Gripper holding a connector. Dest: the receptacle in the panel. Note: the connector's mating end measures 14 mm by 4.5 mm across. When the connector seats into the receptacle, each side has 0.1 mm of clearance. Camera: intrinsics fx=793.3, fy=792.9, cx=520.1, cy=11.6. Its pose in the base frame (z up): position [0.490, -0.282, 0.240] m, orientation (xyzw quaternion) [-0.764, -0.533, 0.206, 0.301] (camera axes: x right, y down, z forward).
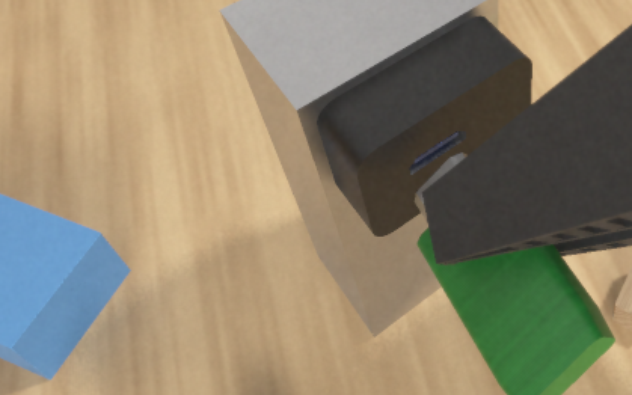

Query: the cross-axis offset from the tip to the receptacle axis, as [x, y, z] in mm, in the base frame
[-1.3, 3.8, -1.5]
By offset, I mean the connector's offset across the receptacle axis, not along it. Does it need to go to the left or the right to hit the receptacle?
right
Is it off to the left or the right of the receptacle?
left
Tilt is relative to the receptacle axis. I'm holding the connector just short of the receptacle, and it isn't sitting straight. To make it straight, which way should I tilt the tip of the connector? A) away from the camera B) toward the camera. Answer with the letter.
B
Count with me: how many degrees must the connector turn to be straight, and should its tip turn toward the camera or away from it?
5 degrees, toward the camera.
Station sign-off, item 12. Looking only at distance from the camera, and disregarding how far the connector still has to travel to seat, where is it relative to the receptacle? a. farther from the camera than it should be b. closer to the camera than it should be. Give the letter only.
b
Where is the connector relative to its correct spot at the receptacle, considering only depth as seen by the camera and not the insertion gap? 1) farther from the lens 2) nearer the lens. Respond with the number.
2
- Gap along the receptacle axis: 6.0 mm
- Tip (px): [438, 176]
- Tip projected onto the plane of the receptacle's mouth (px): [421, 156]
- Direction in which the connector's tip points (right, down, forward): [-0.53, -0.59, 0.61]
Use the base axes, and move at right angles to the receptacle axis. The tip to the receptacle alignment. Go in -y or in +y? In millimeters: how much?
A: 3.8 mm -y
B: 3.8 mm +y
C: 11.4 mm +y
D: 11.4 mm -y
B
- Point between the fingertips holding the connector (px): [457, 231]
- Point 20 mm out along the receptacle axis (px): [498, 218]
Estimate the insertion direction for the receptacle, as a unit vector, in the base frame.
[-0.94, -0.33, 0.00]
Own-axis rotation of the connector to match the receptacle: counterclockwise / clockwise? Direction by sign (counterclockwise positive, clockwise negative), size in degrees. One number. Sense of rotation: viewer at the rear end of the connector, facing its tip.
-34
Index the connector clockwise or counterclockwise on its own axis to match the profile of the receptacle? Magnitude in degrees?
34° clockwise
